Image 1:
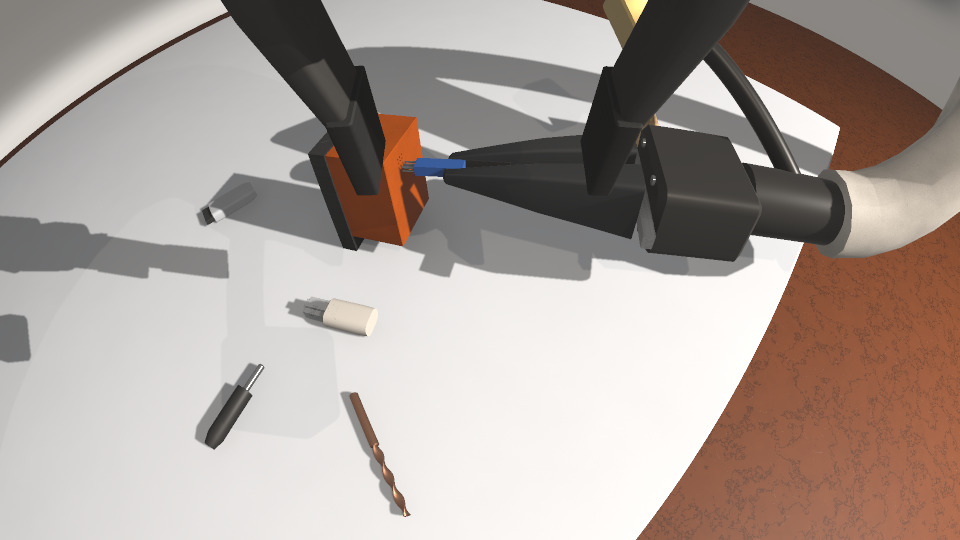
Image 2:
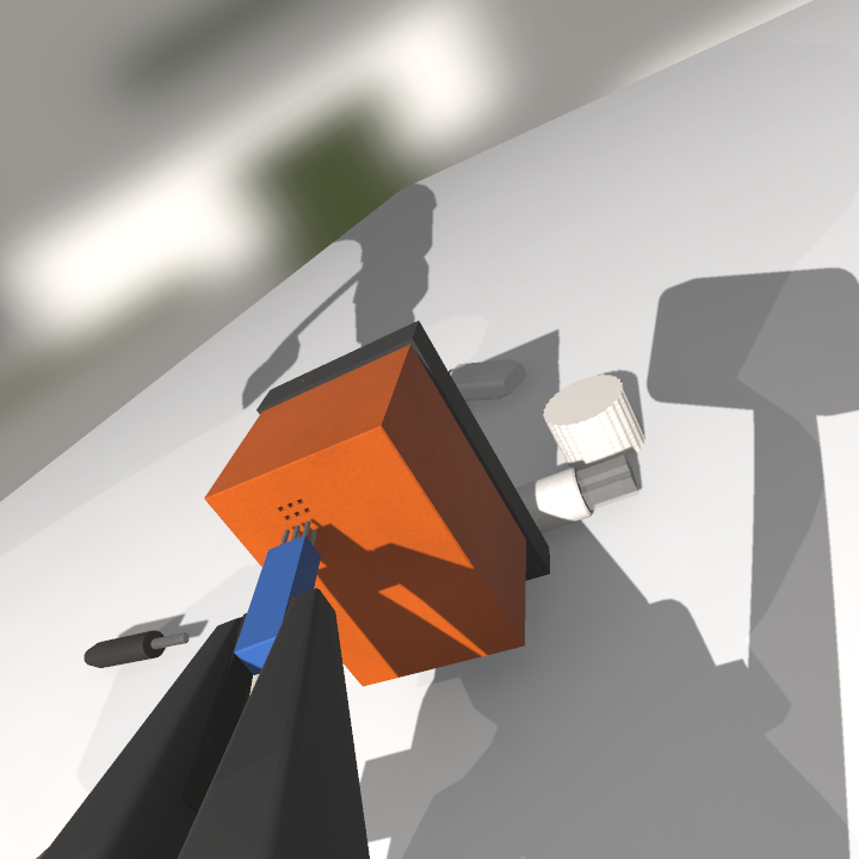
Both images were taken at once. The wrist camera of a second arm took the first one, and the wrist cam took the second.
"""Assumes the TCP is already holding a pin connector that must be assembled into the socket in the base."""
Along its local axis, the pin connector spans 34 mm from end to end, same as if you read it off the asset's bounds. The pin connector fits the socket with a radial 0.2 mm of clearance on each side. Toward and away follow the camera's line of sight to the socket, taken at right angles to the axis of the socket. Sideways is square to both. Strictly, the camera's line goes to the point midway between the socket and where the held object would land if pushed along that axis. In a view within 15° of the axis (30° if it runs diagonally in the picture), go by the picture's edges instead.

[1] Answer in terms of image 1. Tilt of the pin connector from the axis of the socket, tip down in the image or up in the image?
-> down
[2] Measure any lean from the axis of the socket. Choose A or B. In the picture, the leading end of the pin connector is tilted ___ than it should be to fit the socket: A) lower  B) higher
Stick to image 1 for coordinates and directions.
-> A
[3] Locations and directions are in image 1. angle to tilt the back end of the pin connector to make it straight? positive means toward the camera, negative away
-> +6.4°
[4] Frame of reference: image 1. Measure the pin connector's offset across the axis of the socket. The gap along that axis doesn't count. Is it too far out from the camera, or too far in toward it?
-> Too far out from the camera, 2 mm.
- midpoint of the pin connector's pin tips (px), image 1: [403, 166]
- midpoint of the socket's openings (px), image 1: [399, 159]
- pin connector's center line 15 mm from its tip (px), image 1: [429, 167]
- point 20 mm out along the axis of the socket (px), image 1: [433, 163]
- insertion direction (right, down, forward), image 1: [-0.96, -0.21, 0.20]
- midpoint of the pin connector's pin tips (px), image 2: [301, 531]
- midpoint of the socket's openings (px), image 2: [294, 510]
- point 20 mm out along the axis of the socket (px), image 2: [261, 578]
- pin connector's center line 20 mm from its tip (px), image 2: [282, 596]
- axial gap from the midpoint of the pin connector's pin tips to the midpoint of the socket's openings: 2 mm
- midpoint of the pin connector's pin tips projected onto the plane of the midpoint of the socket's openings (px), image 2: [303, 525]
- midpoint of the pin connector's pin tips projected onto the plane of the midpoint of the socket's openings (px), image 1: [400, 165]
